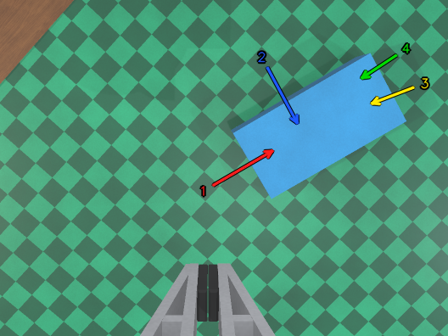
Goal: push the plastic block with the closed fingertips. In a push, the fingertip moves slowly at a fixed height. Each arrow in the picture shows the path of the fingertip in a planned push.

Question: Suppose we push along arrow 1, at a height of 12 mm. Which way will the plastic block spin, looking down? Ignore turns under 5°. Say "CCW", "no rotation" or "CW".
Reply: no rotation
